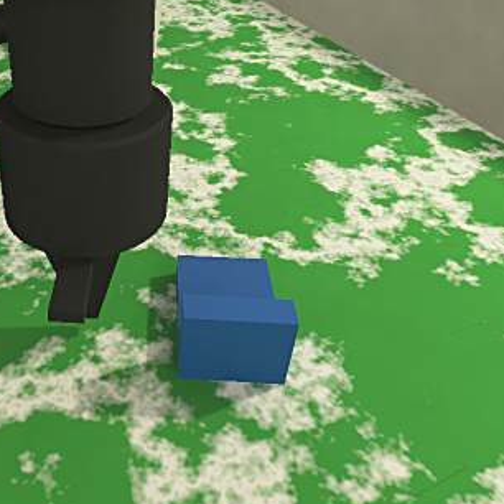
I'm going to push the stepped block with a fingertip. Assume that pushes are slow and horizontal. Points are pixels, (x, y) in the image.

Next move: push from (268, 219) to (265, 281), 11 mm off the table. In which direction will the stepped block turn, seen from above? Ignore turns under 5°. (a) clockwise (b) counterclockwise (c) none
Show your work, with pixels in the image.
In the image, it goes mostly down.
The center of mass is at (228, 317).
The push's line passes right of the center of mass.
Pushing down, right of the center of mass, turns it clockwise.
Answer: a
